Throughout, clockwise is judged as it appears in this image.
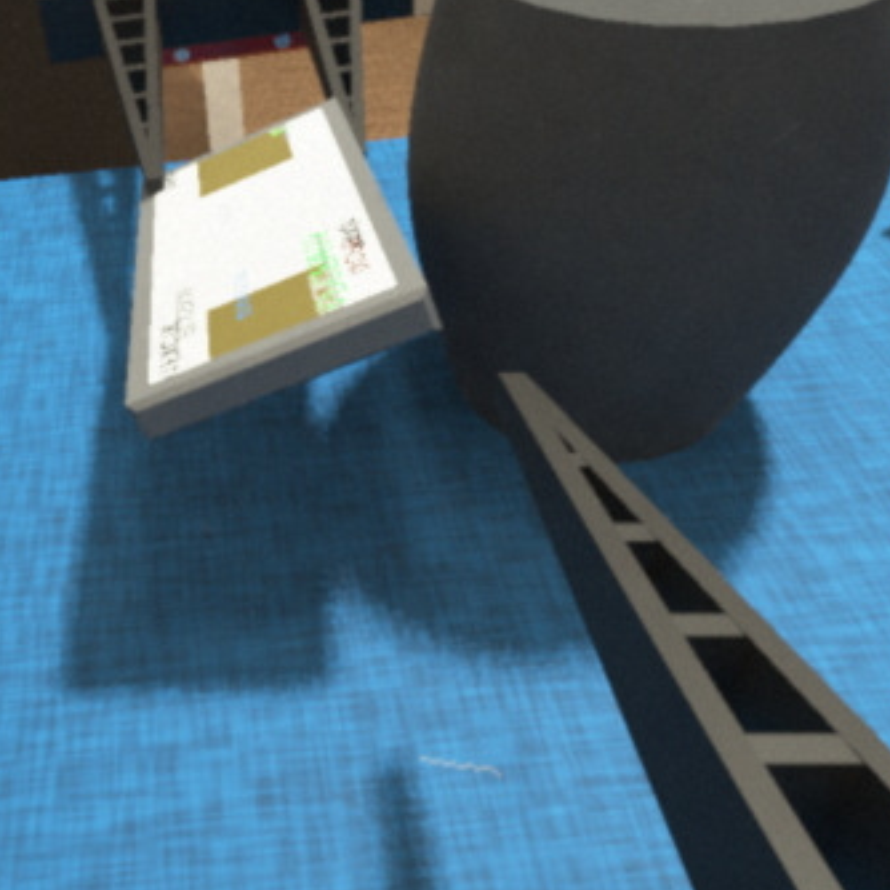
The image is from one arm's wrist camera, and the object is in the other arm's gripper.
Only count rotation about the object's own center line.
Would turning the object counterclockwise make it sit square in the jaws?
No
